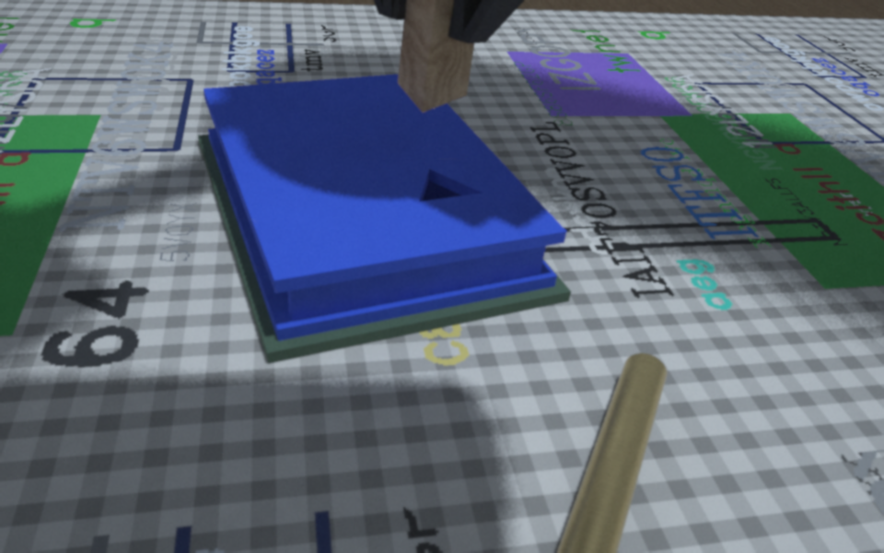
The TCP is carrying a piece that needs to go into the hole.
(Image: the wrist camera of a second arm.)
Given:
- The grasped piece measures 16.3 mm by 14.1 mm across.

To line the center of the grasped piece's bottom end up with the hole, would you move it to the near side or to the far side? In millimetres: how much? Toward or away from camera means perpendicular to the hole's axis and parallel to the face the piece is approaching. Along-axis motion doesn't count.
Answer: Far side, 0.5 mm
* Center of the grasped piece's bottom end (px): [428, 98]
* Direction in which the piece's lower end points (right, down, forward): [-0.13, 0.81, 0.57]
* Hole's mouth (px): [443, 187]
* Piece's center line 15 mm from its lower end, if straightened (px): [433, 32]
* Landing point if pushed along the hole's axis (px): [422, 186]
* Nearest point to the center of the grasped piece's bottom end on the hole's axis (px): [452, 99]
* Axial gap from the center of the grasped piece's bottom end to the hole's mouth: 23.0 mm
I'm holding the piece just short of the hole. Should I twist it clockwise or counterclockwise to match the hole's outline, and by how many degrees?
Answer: Clockwise, 29.4 degrees.
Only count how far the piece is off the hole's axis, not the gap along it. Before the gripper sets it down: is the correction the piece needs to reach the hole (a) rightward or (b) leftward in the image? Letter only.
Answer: a
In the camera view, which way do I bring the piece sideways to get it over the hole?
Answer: To the right
